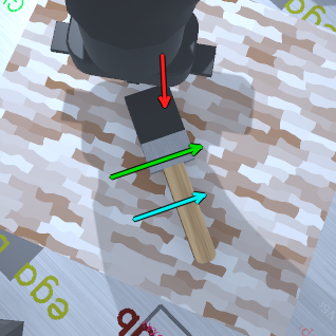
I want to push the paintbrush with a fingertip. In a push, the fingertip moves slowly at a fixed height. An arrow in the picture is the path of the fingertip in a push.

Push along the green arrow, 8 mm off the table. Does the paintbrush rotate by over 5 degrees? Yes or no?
Yes
